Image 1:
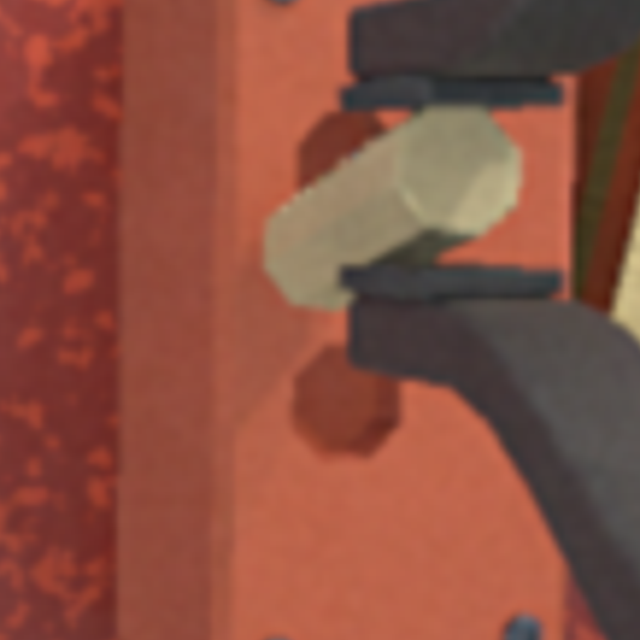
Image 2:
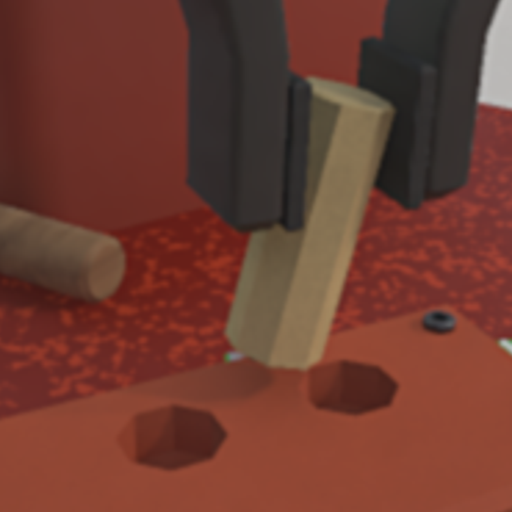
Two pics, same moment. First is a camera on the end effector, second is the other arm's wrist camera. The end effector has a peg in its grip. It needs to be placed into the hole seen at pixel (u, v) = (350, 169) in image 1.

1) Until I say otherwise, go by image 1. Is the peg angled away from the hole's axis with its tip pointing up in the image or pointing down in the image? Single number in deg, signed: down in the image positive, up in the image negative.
16
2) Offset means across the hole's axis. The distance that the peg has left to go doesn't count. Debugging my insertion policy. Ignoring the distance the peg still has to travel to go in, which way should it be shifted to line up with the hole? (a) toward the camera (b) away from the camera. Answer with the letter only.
b
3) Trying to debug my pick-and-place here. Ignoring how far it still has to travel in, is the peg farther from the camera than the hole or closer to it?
Closer
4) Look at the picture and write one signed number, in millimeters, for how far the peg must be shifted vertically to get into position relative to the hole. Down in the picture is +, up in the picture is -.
-8 mm
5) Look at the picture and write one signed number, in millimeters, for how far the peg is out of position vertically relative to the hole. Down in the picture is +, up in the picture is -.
+8 mm
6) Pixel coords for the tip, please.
(317, 252)
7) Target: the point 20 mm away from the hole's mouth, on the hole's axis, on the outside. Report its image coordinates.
(444, 174)
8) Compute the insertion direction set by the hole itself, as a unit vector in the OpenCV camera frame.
[-0.39, -0.03, 0.92]
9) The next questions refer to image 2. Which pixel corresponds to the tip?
(272, 348)
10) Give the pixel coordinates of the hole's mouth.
(348, 386)
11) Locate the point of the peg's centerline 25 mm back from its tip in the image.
(332, 133)
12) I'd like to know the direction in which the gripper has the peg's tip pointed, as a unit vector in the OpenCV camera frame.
[-0.25, 0.92, 0.29]
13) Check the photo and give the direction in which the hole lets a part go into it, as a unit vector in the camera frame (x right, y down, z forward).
[-0.01, 0.91, 0.42]
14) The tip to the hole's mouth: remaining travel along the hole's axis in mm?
4 mm
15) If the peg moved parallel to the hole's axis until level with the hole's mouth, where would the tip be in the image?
(272, 381)
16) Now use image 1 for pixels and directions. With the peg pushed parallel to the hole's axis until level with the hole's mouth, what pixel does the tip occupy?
(300, 249)
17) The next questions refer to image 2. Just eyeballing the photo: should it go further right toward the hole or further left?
It should go further right.
